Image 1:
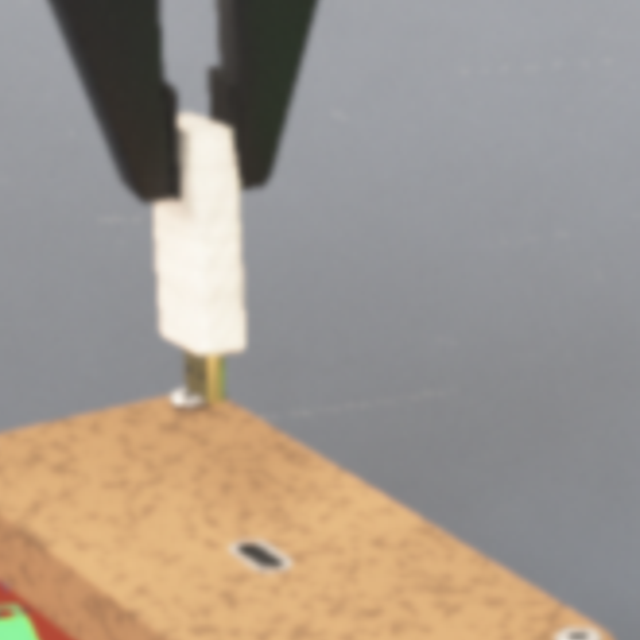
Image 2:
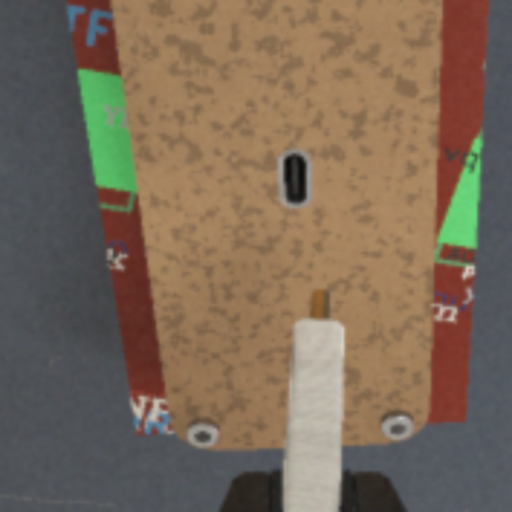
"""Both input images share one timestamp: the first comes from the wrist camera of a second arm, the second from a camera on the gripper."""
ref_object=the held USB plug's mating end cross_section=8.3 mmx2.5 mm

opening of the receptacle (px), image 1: x=260, y=556
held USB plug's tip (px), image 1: x=205, y=396
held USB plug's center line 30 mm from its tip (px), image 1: x=193, y=158
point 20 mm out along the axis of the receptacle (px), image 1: x=247, y=413
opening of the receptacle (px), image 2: x=295, y=179
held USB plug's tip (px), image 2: x=320, y=309
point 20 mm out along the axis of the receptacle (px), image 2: x=299, y=272
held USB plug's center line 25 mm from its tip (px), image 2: x=312, y=479
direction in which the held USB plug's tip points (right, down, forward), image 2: [0.08, -0.55, 0.83]
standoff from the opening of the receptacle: 20.9 mm
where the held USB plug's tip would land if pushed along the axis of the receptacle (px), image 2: x=313, y=209
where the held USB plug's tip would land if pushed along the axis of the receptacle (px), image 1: x=220, y=545

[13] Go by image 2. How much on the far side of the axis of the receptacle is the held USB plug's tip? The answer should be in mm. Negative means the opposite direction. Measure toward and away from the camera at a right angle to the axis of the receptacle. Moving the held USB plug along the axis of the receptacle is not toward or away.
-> 5.8

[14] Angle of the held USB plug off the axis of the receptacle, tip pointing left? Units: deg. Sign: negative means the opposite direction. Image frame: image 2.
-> -5

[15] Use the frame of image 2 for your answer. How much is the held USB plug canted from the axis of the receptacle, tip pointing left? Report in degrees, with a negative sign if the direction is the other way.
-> -5

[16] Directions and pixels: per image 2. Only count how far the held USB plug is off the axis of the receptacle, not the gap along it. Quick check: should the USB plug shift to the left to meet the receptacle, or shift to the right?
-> It should shift to the left.

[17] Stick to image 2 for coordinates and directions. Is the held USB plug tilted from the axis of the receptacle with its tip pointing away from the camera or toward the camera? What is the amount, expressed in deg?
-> toward, 4 degrees

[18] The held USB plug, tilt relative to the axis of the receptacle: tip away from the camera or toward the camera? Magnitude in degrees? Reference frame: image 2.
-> toward, 4 degrees
